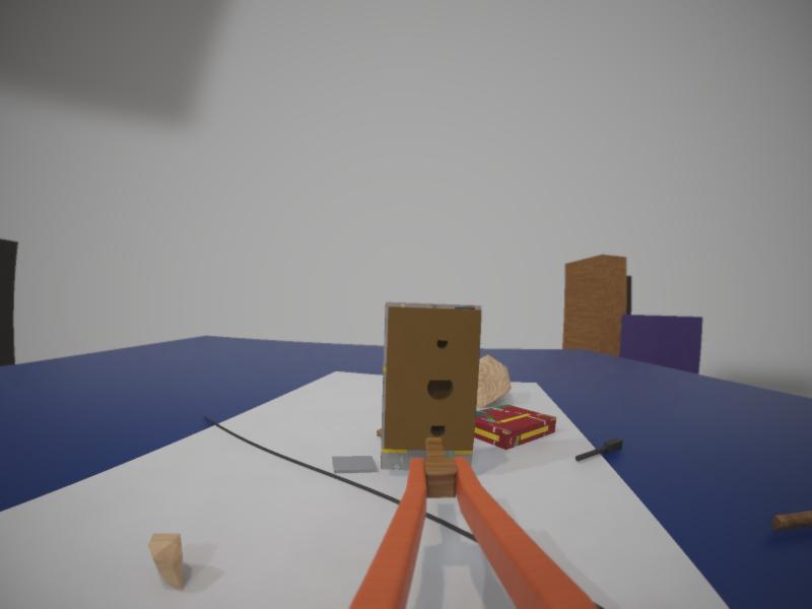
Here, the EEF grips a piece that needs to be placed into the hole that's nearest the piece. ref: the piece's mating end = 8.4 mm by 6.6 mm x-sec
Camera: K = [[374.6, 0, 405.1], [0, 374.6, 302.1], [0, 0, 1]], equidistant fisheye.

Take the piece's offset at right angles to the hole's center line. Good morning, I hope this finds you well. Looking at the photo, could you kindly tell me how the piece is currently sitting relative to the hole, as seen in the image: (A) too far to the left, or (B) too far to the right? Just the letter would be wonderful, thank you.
A

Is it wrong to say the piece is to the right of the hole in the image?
Yes

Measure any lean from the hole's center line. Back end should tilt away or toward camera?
away

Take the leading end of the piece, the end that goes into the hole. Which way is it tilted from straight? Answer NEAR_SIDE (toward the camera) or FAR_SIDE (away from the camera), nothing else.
FAR_SIDE

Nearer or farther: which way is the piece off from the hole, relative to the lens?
Nearer

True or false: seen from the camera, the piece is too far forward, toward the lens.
True

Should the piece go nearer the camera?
No
